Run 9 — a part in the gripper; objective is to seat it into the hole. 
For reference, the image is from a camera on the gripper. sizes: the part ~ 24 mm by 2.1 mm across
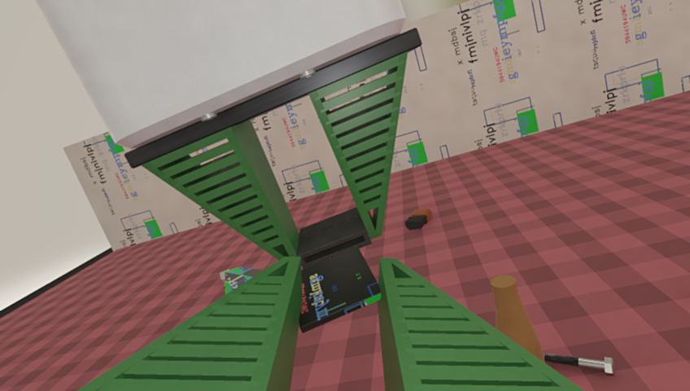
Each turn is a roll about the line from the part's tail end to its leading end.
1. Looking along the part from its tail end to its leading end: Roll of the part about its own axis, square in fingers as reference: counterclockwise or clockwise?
Counterclockwise
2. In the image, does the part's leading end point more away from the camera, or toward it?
Away
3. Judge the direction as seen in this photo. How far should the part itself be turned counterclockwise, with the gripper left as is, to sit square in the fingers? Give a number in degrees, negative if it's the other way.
-21
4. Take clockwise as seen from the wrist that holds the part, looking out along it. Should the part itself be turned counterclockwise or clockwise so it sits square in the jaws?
Clockwise
